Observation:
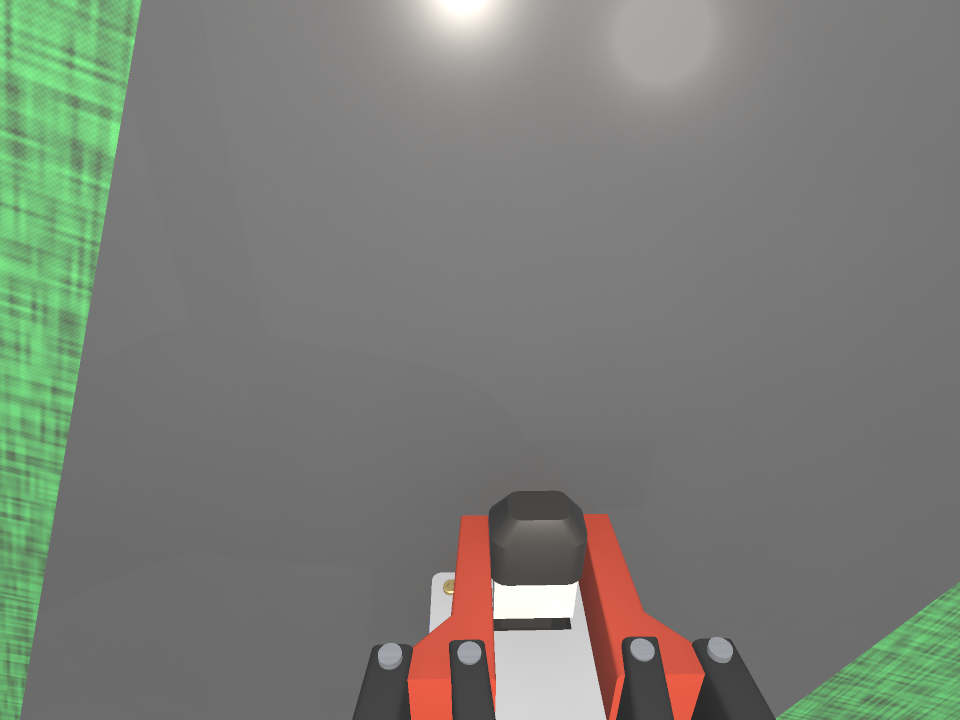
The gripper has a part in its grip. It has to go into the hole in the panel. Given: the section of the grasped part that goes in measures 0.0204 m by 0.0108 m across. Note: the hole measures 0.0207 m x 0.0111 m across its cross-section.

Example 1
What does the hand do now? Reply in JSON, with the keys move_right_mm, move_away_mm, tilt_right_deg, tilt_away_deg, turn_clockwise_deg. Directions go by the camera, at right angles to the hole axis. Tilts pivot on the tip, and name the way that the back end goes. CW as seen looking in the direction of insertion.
{"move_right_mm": 0.0, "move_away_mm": 0.1, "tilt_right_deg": 0, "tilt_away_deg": 0, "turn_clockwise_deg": 0}
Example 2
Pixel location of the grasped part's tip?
(531, 600)
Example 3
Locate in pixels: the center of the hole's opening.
(530, 611)
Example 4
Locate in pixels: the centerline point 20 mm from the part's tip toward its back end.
(535, 549)
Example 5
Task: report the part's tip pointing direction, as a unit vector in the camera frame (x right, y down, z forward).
[-0.01, 0.84, 0.54]
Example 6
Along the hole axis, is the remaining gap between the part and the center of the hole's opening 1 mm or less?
no
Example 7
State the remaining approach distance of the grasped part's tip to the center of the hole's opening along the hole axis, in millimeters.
4.7 mm
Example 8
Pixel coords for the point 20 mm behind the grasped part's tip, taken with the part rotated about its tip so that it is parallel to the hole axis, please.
(535, 549)
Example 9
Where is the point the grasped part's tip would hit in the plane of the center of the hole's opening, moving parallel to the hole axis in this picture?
(530, 611)
